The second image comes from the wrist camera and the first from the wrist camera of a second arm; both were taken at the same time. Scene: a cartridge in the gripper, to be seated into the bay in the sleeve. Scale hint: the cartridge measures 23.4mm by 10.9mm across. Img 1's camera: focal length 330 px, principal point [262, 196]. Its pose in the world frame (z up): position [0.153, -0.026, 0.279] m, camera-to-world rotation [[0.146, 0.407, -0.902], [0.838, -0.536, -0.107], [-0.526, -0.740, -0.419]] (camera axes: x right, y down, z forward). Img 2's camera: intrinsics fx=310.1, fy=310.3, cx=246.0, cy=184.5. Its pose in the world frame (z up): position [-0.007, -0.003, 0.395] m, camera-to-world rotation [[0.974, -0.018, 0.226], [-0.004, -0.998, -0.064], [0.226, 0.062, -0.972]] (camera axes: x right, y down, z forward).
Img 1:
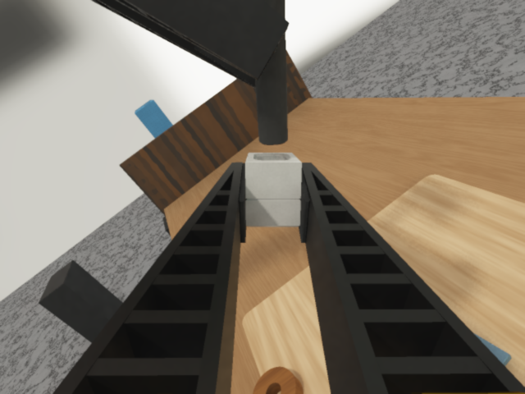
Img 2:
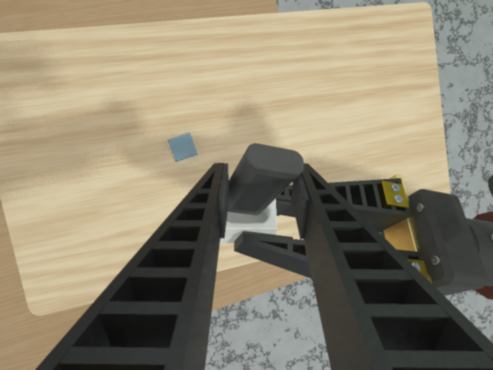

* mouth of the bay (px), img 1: [271, 156]
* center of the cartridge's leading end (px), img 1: [272, 134]
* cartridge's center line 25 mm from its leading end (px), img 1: [269, 67]
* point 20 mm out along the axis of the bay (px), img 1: [272, 103]
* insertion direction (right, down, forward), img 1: [0.00, 0.97, 0.23]
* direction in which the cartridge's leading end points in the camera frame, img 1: [0.06, 0.86, 0.51]
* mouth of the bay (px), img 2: [246, 211]
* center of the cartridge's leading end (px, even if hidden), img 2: [241, 204]
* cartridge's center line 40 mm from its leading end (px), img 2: [268, 167]
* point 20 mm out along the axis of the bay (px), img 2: [245, 193]
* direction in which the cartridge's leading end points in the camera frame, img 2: [-0.29, 0.41, 0.86]
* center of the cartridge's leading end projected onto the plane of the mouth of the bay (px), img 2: [241, 210]
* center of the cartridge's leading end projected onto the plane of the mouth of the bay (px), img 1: [272, 155]
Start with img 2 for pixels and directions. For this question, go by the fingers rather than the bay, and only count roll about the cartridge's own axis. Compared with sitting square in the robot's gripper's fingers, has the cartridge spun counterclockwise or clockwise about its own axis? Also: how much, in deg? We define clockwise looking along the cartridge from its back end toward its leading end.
clockwise, 0.6°
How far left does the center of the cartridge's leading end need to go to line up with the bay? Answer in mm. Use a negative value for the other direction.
-2.6
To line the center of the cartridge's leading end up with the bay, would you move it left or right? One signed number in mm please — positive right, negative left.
+2.6
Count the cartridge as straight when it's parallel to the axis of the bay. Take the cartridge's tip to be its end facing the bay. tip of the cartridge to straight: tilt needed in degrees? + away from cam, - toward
-4.4°
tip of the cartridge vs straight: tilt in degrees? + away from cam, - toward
+4.4°
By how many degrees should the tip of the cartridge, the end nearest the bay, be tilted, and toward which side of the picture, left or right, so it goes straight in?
17.3° to the right
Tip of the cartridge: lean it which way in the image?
Right
